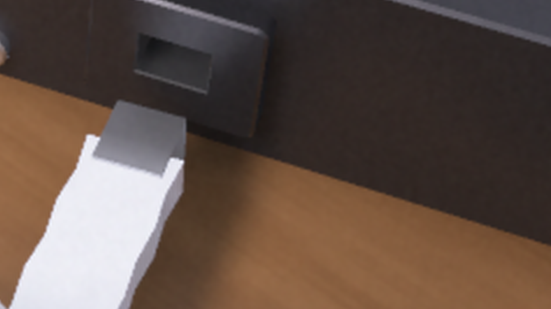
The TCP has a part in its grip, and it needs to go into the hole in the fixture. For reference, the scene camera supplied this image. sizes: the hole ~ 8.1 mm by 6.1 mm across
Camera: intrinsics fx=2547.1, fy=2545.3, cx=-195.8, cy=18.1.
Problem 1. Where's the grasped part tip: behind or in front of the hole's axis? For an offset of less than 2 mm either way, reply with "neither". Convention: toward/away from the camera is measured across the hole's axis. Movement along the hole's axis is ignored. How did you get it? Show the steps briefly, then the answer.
Tip at (152,126), hole at (172,63)
Gap along the axis ≈ 3.9 mm
Pushed straight in, it lands at (163,100)
Its miss has a component of 37.7 px away from the viewer
Scale that way ≈ 5.87 px/mm
Offset = 37.7 / 5.87 = 6.4 mm
Answer: Behind
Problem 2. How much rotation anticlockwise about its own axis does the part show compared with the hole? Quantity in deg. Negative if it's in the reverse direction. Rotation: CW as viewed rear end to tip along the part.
+3
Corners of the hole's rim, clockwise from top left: (139,33), (211,55), (205,92), (135,70)
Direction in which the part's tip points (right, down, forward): [0.41, -0.68, 0.61]
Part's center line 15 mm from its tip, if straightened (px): (106,226)
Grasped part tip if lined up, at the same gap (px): (160,88)
